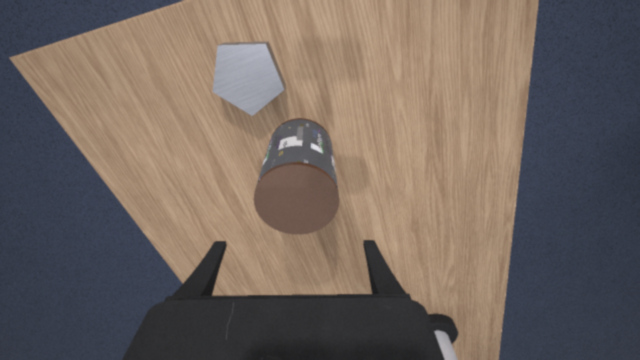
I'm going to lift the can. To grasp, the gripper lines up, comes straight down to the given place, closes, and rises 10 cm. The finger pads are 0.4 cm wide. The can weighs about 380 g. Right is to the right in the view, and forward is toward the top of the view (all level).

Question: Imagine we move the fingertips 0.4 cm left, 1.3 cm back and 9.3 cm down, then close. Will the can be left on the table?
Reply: No

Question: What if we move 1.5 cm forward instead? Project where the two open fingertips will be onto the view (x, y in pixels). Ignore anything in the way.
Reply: (221, 223) and (365, 222)

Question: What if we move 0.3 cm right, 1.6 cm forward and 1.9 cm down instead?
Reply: (235, 202) and (365, 201)

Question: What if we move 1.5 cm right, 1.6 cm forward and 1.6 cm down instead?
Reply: (253, 204) and (386, 203)

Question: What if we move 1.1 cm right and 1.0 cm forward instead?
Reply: (243, 230) and (383, 229)

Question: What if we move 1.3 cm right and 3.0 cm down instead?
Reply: (257, 211) and (376, 211)

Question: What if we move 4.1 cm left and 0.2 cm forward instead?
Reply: (154, 241) and (293, 241)

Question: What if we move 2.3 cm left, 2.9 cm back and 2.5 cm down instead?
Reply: (209, 248) and (323, 247)

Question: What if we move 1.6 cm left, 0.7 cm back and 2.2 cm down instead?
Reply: (211, 227) and (333, 227)
